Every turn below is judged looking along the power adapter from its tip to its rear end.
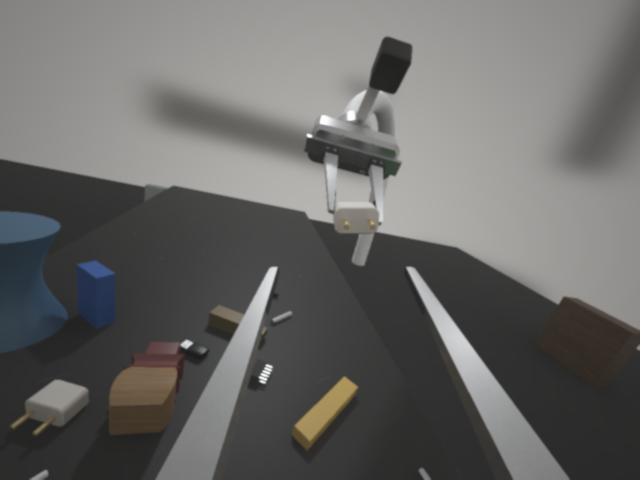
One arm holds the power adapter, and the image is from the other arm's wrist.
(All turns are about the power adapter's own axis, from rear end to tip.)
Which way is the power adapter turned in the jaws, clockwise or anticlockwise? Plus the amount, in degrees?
Anticlockwise, 14°
